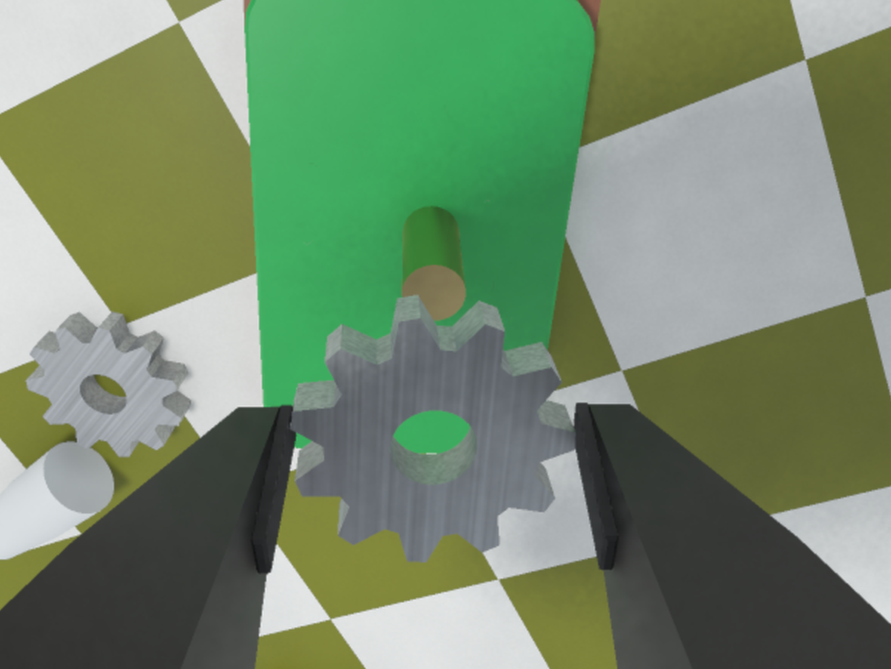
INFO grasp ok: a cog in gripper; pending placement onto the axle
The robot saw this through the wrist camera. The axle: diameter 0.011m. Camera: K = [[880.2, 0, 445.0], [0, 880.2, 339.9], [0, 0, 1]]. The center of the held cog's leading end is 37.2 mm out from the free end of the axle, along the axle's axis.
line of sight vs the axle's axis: 29°
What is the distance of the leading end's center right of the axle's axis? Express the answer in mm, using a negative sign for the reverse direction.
-1.3
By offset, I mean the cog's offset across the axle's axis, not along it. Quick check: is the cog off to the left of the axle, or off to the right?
It's off to the left.
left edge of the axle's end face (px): (402, 294)
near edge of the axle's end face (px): (432, 265)
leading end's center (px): (430, 419)
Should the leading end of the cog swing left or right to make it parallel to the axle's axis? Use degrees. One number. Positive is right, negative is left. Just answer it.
3
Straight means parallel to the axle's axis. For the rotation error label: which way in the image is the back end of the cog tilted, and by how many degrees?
Right, 3°
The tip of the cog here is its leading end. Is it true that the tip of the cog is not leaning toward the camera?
Yes
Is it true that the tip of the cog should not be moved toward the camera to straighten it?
No
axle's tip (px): (433, 293)
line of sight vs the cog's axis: 31°
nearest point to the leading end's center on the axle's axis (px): (440, 425)
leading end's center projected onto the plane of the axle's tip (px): (425, 288)
